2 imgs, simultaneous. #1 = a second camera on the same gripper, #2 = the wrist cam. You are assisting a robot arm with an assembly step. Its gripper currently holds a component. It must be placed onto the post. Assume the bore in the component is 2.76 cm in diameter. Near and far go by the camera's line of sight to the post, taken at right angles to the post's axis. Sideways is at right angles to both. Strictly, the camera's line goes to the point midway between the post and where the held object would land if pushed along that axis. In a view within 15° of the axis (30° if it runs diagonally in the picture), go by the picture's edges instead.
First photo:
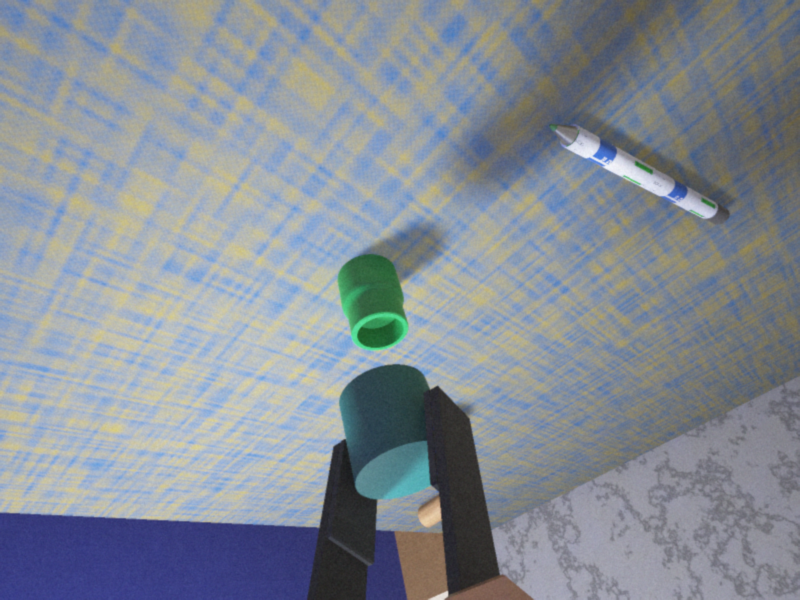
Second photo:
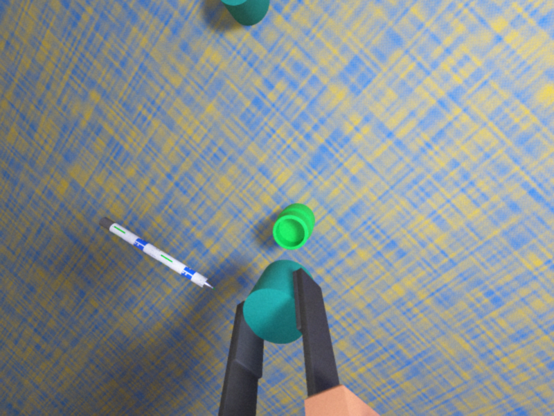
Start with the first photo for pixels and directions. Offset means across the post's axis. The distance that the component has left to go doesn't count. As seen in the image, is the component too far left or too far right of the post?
Too far left

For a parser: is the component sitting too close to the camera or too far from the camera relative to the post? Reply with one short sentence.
It is too close to the camera.

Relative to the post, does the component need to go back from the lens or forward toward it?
Back from the lens, 18.5 mm.

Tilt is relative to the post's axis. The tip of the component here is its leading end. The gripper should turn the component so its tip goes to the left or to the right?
So the tip goes to the right.

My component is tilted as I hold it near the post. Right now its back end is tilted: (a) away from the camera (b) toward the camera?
b

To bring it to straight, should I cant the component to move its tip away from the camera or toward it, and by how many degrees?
Tip toward the camera, 4.7°

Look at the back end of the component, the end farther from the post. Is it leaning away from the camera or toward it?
Toward it
